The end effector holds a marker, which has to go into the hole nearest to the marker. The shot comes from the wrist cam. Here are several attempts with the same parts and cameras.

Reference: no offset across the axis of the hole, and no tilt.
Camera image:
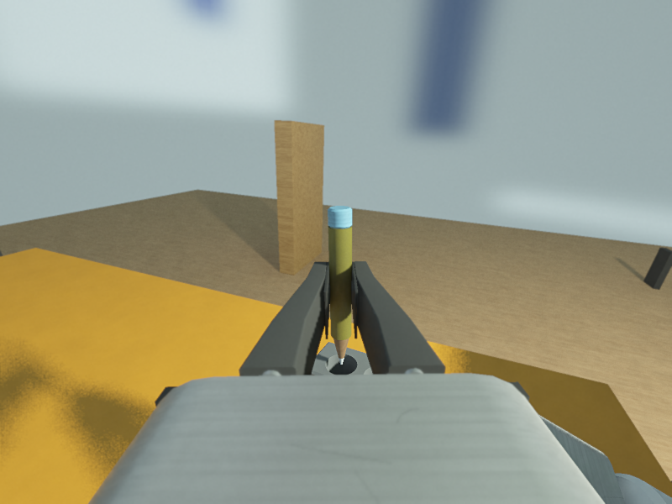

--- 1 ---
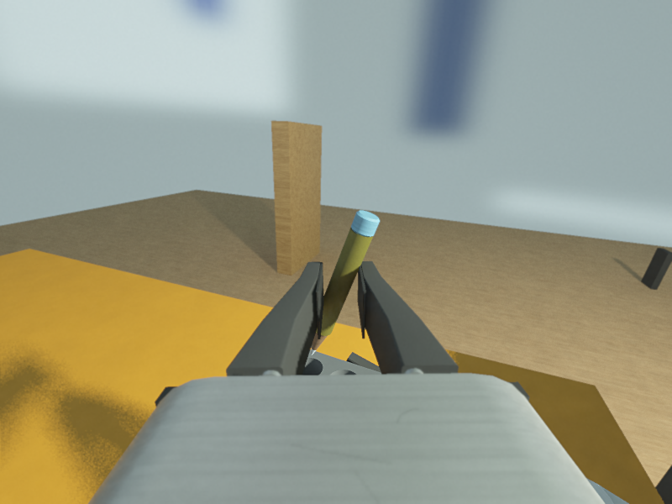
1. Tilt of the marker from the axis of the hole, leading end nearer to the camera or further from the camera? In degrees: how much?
9° further
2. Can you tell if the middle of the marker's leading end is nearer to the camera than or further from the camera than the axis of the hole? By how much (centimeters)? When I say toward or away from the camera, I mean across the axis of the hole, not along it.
0.4 cm further
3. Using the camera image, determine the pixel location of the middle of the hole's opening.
(307, 368)
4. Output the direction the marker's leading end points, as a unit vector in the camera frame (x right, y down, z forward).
[-0.33, 0.84, 0.42]

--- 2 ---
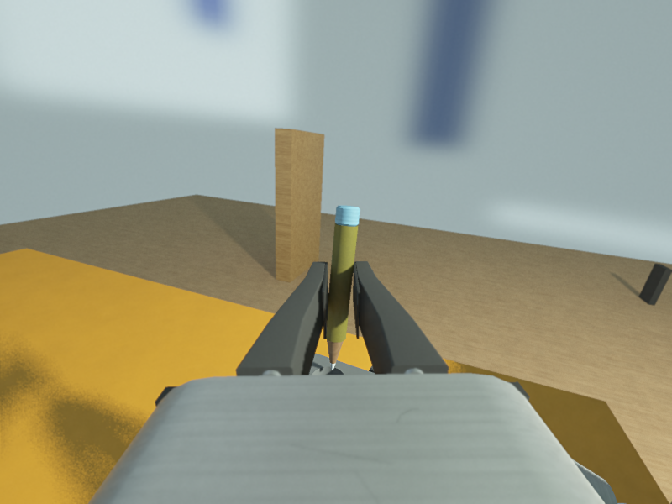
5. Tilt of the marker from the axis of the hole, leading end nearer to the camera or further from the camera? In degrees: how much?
5° nearer
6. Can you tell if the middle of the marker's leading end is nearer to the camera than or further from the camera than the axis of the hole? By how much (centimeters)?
0.5 cm further
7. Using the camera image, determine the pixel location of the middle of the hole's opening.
(327, 377)
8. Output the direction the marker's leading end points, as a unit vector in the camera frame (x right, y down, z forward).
[-0.09, 0.97, 0.24]

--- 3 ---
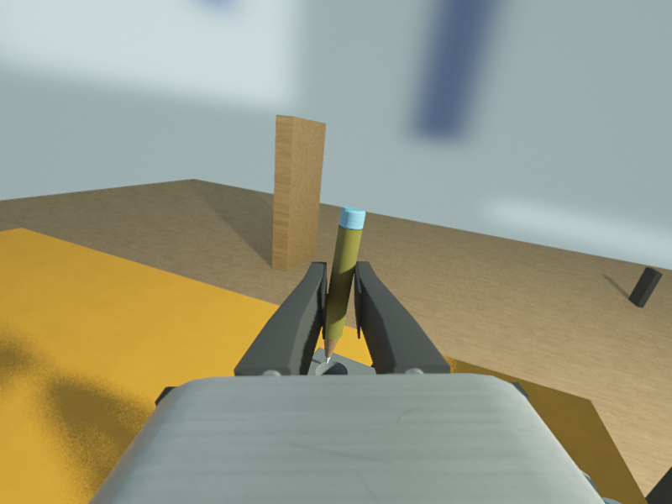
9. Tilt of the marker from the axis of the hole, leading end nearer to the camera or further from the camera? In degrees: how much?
0°
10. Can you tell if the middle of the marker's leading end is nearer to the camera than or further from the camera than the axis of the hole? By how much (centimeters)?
0.5 cm further
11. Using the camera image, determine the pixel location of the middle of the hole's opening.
(331, 371)
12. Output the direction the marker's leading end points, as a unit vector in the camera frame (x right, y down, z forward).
[-0.16, 0.92, 0.35]
